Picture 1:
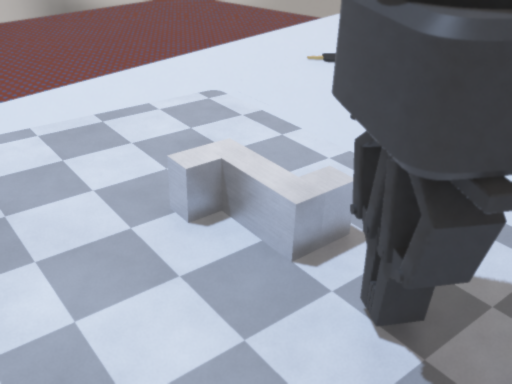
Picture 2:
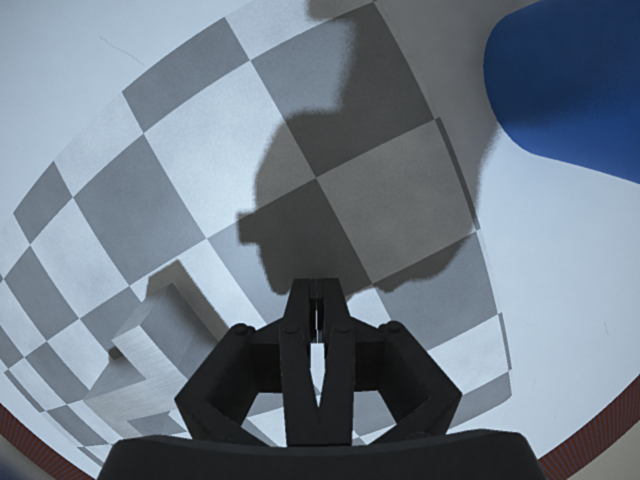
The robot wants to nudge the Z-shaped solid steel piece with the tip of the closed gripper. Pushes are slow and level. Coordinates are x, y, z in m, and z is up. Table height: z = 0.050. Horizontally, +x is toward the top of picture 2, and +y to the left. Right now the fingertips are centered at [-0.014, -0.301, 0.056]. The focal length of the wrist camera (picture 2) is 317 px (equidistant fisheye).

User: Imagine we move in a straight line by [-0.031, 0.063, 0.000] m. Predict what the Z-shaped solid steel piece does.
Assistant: It slides along with almost no turn.

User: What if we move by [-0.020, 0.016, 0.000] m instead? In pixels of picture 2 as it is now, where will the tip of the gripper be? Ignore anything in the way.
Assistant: [279, 339]

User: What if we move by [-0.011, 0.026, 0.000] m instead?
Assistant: [255, 322]

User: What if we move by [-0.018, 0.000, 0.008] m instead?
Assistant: [316, 346]

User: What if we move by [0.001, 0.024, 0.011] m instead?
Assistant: [254, 313]
